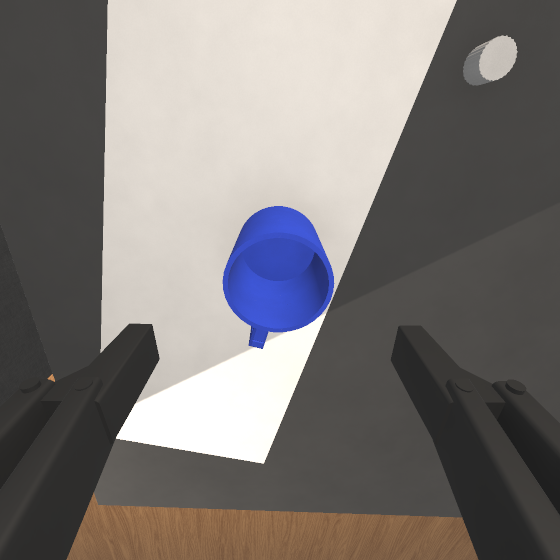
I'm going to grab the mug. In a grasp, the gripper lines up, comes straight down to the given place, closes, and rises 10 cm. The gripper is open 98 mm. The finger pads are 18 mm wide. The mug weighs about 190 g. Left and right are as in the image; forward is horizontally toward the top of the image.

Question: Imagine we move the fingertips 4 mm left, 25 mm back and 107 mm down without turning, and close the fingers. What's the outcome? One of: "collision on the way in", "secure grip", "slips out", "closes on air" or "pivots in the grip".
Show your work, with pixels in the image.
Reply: Open fingertips: (208, 282) and (333, 283)
Their height above the table: 52 mm
Way in: clear.
The fingers overlap it by 31 mm from their tips.
Width at the pads: 72 mm
Once gripped, the pads press on it about 10° from head-on.
Weight: about 190 g
Center of mass: (276, 267), 7 mm horizontally from the middle of where it's gripped
The pads can hold that.
Answer: secure grip
